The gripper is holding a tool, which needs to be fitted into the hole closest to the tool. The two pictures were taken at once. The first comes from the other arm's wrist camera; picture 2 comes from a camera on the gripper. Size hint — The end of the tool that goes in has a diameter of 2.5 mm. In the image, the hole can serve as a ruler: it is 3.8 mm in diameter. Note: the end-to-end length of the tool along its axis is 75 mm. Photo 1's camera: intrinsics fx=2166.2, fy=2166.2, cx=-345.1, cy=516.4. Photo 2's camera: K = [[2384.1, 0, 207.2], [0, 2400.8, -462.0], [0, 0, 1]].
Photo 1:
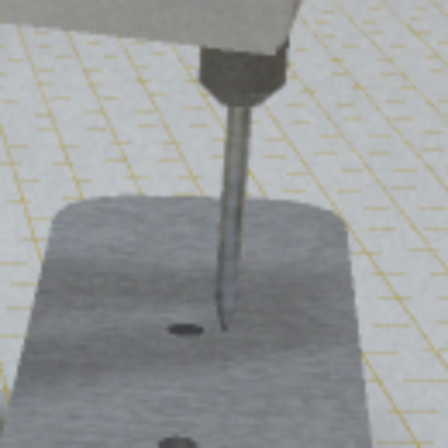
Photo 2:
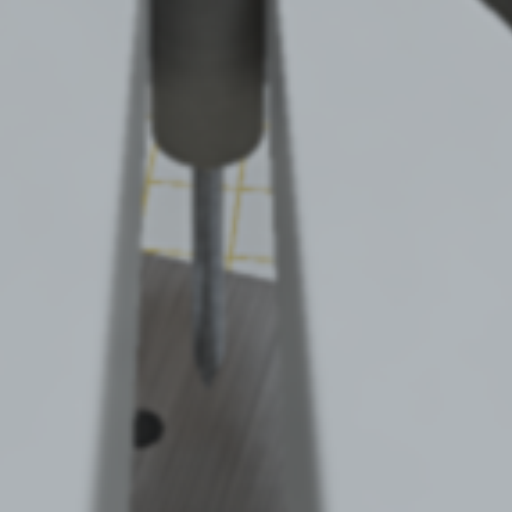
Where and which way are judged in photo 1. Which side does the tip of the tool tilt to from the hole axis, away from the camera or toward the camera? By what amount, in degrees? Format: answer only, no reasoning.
0°
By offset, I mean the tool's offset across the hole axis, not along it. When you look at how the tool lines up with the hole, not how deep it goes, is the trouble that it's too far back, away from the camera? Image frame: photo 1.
No
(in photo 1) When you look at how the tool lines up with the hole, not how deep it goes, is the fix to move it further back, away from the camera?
Yes
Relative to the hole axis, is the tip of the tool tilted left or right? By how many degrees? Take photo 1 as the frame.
0°
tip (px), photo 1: (223, 332)
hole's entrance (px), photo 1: (185, 330)
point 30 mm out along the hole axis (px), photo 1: (203, 55)
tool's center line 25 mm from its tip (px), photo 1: (240, 99)
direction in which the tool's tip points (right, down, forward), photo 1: [0.05, 0.89, 0.45]
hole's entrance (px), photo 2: (140, 428)
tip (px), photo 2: (207, 387)
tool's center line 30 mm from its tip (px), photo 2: (207, 95)
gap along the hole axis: 1.7 mm
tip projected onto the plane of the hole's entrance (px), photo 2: (207, 403)
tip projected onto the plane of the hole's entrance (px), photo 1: (222, 347)
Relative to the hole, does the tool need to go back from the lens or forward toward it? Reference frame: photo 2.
Forward toward the lens, 2.4 mm.
